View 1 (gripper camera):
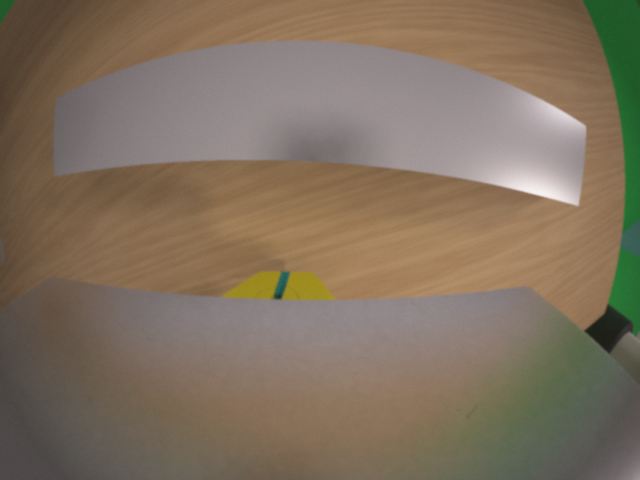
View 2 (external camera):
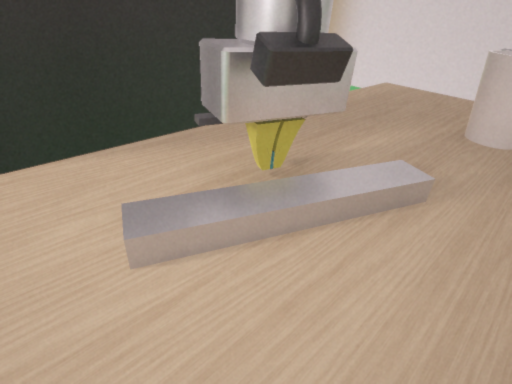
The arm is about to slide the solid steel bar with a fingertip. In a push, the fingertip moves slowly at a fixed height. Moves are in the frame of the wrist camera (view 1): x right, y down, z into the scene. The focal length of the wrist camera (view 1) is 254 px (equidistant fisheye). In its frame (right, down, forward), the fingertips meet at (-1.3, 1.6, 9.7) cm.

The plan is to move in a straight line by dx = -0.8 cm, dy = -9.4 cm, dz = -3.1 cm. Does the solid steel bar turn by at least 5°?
Yes.
